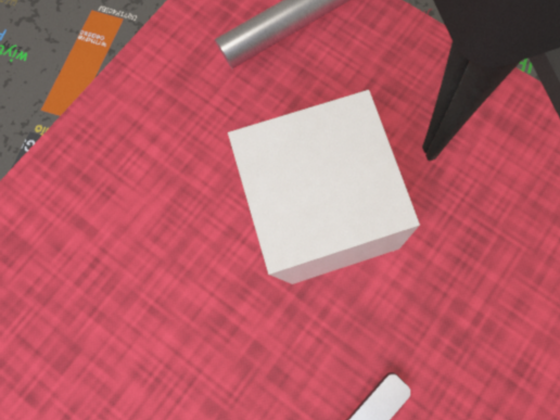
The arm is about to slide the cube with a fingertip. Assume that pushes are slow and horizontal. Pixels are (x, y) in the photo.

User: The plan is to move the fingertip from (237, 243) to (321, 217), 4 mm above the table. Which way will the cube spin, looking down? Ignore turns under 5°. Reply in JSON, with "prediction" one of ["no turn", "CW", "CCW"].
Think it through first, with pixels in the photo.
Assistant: In the photo, it goes mostly right.
The center of mass is at (325, 199). Projected to the push's height, it's at (328, 212).
The push's line passes through the center of mass.
Pushing right, through the center of mass, slides it with almost no turn.
Answer: {"prediction": "no turn"}
